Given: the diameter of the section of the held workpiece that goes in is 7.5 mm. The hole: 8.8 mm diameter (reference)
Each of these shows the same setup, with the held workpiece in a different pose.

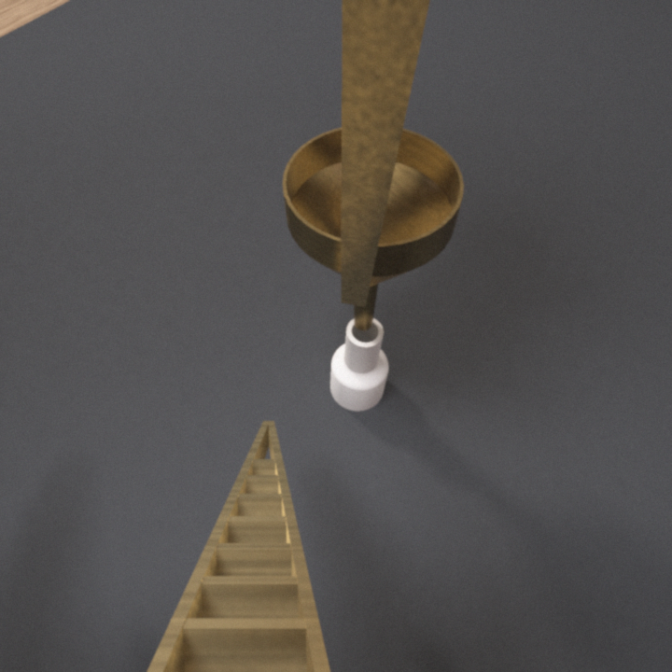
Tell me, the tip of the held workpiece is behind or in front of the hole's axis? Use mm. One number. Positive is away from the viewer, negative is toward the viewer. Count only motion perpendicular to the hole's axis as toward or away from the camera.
2.7
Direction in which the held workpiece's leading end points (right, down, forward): [0.00, 0.55, 0.83]

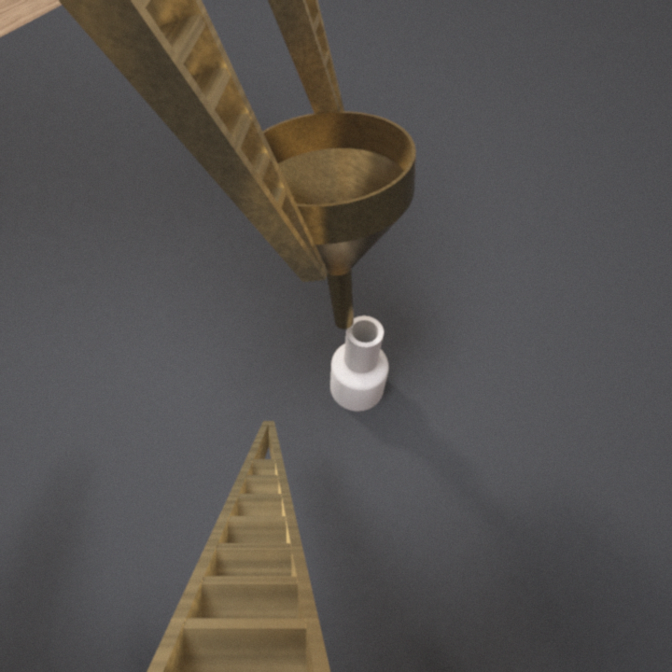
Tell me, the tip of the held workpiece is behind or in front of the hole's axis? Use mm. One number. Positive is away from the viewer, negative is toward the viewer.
0.2
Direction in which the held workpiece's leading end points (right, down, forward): [0.08, 0.66, 0.75]

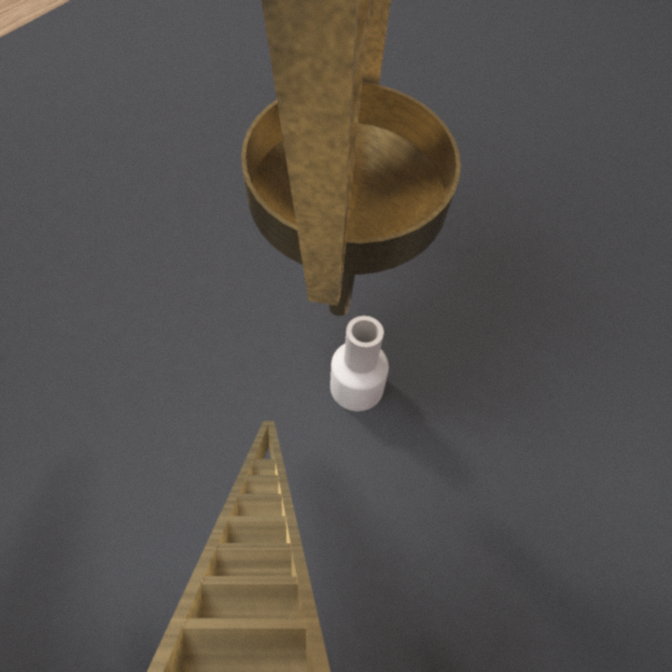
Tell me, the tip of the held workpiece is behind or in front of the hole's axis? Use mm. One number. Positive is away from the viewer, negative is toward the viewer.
-4.2
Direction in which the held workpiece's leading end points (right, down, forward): [-0.04, 0.45, 0.89]

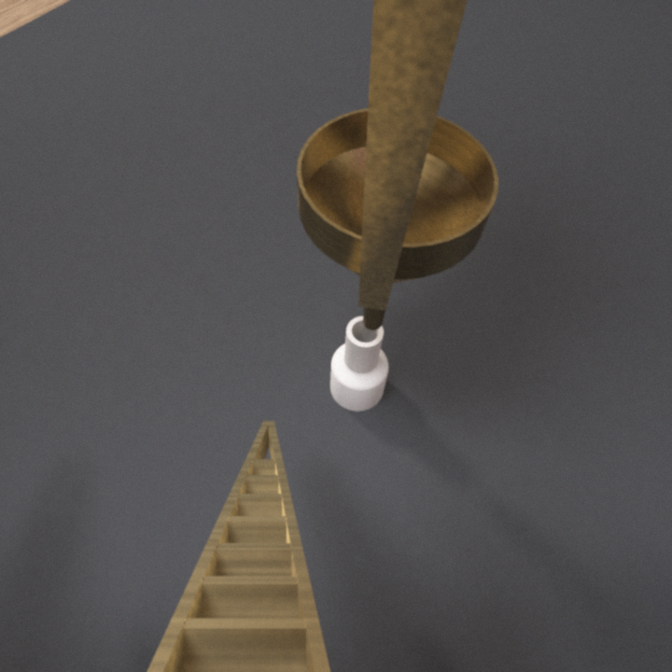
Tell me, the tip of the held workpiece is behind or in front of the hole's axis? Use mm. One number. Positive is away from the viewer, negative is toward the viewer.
-2.9
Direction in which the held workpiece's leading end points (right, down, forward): [-0.03, 0.52, 0.85]

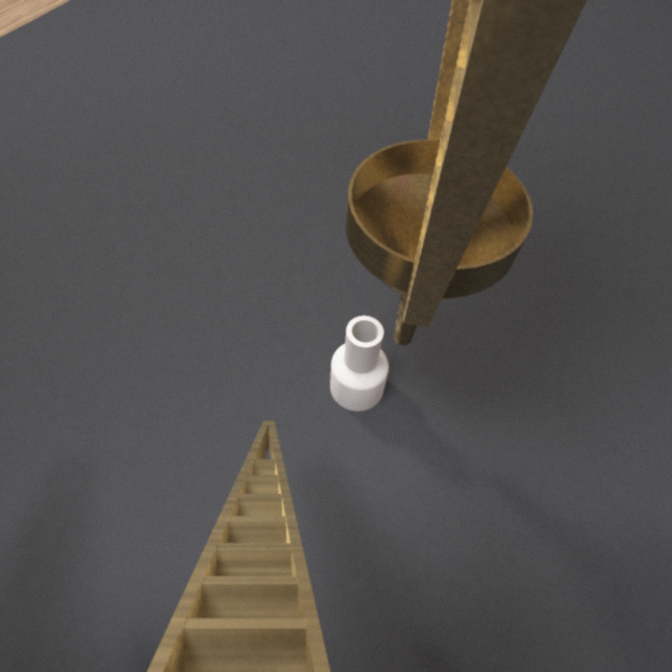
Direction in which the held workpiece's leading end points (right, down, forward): [-0.04, 0.55, 0.84]

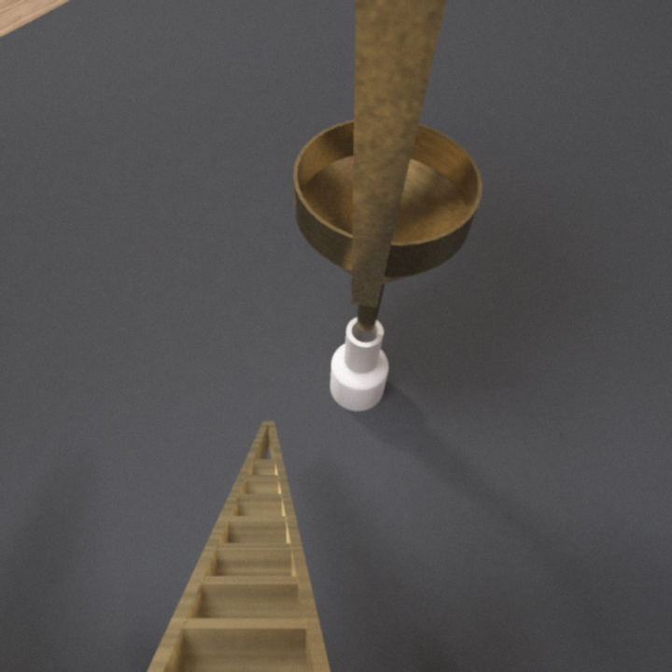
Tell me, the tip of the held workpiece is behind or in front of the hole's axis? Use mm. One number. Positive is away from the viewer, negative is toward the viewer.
0.0
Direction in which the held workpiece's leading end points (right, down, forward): [-0.04, 0.54, 0.84]

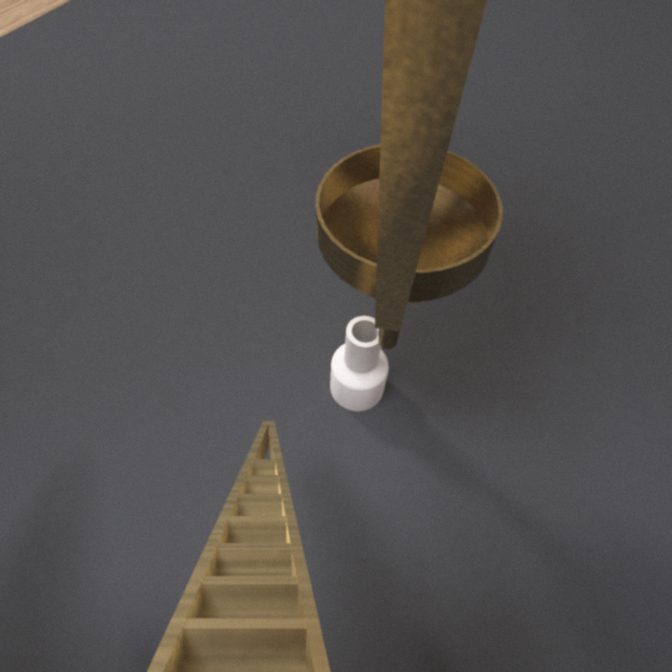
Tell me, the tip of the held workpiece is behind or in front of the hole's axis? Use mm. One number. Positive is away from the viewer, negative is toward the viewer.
-2.6
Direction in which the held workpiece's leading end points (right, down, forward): [0.00, 0.55, 0.83]

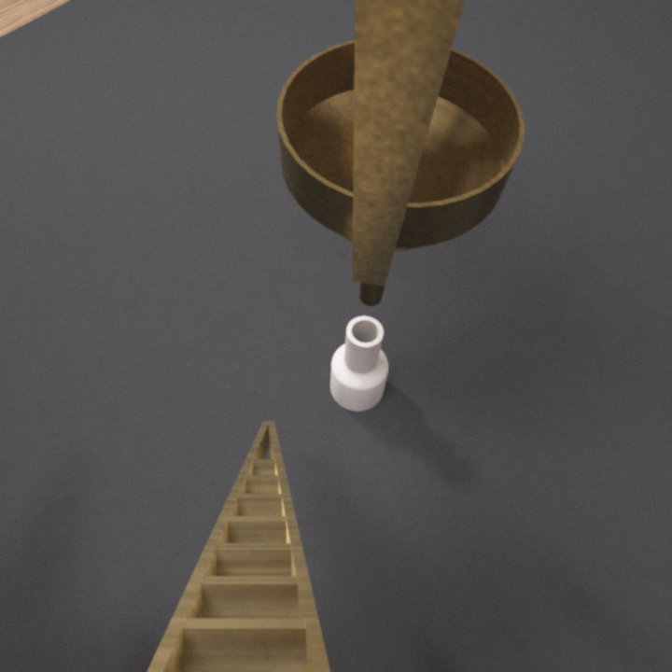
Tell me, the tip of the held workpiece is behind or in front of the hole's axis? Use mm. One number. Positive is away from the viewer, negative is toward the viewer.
-8.0
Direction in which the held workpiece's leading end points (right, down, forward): [-0.03, 0.47, 0.88]
